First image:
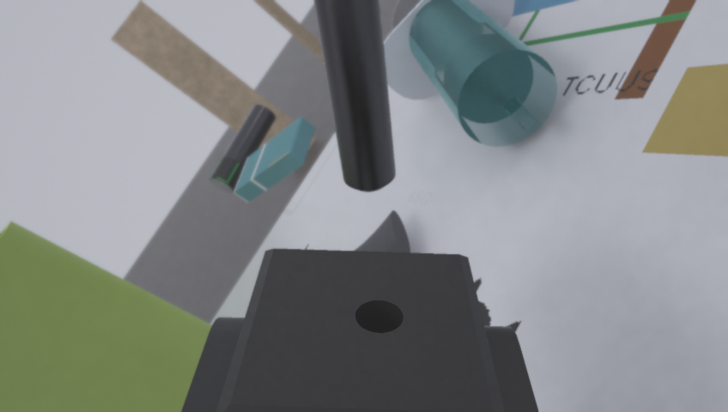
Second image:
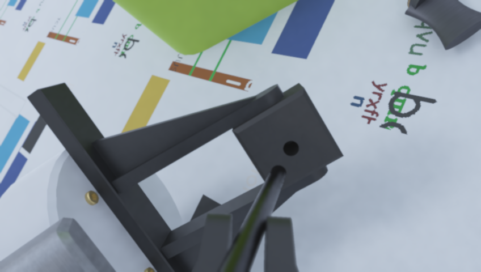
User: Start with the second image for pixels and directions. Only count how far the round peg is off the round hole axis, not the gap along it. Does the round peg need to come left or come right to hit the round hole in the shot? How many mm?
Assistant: Right, 4.9 mm
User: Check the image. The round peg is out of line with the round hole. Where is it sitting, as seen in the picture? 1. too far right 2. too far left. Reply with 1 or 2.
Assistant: 2
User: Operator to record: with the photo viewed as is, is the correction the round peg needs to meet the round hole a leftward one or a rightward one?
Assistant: Rightward
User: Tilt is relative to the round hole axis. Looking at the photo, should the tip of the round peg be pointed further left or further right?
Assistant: It should be pointed further left.
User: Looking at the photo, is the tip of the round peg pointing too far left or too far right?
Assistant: It's pointing too far right.
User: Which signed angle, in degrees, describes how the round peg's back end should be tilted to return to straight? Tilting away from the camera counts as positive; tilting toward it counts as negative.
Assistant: +5.0°
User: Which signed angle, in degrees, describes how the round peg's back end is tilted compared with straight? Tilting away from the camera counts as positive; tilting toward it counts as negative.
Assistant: -5.0°
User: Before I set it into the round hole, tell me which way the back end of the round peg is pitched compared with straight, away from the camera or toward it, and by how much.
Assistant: Toward the camera by 5.0°
